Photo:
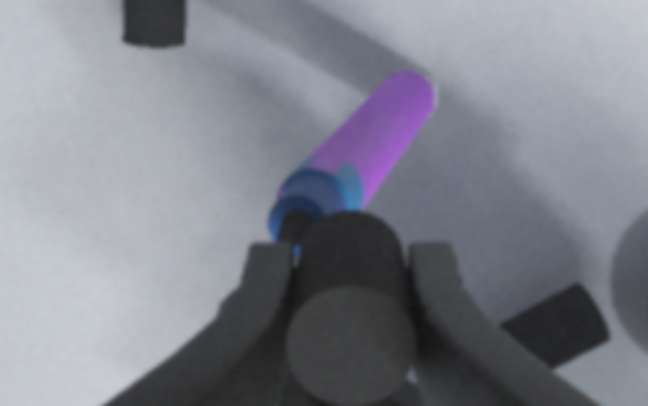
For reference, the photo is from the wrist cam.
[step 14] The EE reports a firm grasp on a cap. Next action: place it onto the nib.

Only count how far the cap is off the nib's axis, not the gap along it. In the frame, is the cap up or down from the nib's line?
It's down from the line in the frame.

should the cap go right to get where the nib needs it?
no

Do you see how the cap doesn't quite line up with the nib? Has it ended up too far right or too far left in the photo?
It's ended up too far right.

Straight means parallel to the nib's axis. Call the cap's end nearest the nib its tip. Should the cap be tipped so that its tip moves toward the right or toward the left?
Its tip should move toward the right.

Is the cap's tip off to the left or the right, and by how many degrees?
The left, 14°

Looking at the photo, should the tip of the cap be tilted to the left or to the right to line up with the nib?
To the right.
